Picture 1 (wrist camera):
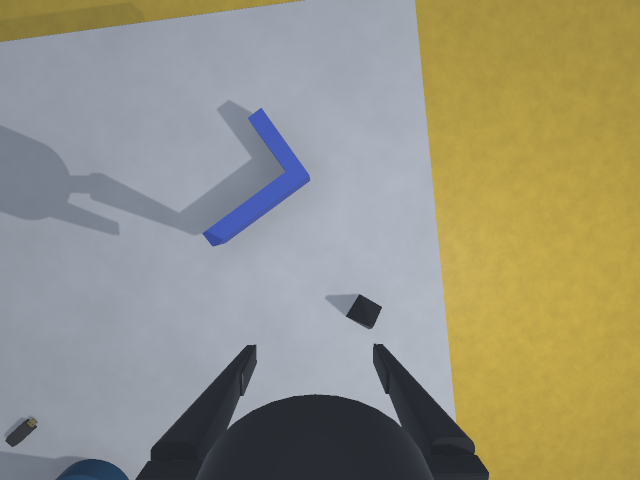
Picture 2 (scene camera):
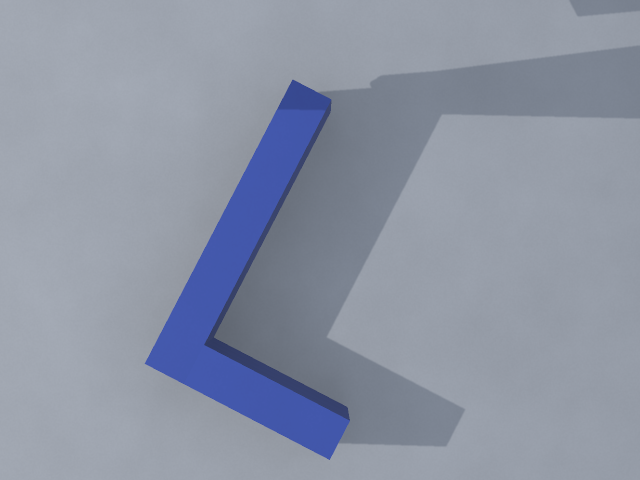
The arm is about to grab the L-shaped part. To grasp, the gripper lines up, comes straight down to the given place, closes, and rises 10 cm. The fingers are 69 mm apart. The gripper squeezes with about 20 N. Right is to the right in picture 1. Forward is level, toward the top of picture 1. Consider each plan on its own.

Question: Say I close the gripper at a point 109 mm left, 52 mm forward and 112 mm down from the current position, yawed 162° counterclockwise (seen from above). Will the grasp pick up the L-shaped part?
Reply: No.

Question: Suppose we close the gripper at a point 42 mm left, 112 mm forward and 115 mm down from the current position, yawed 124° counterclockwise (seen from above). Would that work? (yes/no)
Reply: yes

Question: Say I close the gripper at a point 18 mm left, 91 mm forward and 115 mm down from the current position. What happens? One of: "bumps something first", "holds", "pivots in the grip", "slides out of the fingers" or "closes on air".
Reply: bumps something first

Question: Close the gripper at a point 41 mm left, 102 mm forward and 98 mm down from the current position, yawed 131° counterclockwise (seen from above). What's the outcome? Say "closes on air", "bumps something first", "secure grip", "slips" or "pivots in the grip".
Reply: secure grip

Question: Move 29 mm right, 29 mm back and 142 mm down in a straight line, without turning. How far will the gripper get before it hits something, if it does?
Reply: About 92 mm

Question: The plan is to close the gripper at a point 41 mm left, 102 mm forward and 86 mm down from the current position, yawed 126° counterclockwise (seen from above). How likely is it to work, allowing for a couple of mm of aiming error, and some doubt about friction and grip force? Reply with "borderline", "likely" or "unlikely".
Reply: unlikely

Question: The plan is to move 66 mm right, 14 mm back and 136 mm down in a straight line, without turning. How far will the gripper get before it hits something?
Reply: About 139 mm

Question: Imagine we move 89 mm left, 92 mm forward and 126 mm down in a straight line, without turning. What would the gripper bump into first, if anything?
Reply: The L-shaped part

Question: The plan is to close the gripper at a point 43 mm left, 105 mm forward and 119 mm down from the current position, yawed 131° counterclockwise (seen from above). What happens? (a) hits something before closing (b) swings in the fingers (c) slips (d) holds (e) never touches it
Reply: d

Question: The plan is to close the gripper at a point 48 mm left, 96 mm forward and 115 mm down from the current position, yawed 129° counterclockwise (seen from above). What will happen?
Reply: It's held firmly, and lifts cleanly.

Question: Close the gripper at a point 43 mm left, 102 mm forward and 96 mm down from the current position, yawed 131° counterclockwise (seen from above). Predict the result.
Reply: It's held firmly, and lifts cleanly.
